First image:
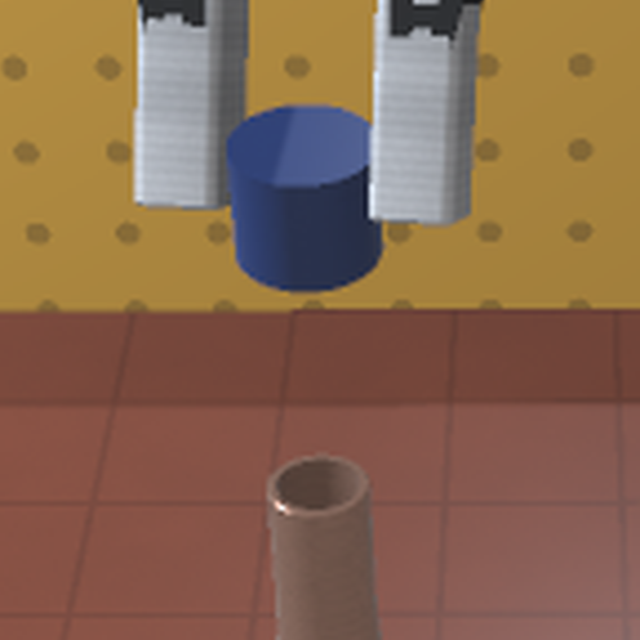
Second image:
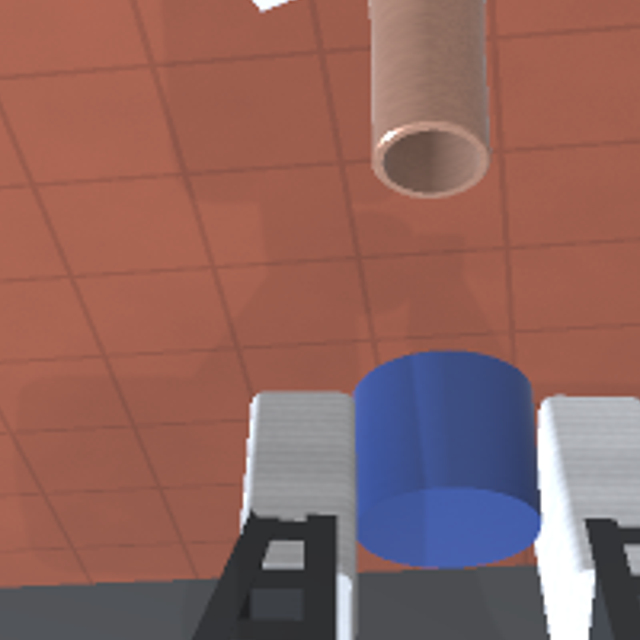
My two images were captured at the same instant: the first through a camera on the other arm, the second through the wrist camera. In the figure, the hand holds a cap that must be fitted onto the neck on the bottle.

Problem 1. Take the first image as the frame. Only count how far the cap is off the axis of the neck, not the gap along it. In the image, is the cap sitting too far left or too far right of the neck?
Right

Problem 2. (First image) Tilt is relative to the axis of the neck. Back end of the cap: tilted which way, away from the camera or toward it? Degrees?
Toward the camera, 3°

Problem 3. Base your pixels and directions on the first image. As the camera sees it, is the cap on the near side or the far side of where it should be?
the far side
